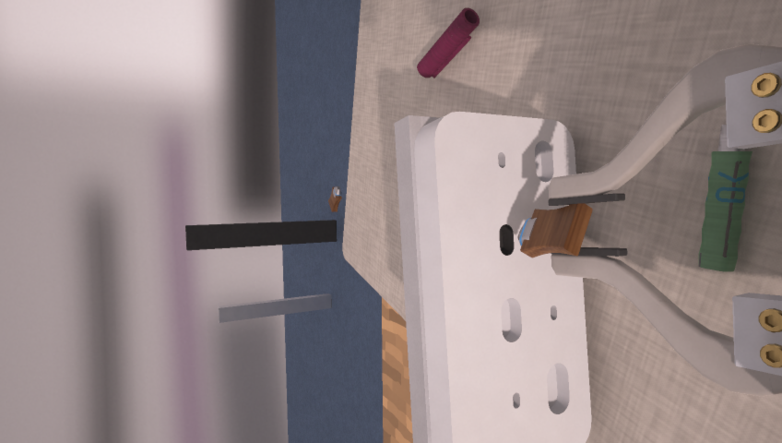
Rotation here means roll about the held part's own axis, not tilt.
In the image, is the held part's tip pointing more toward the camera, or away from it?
away

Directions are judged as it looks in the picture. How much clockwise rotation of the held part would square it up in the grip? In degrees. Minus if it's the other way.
-30

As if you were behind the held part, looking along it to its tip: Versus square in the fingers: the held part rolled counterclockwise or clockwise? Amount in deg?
clockwise, 30°
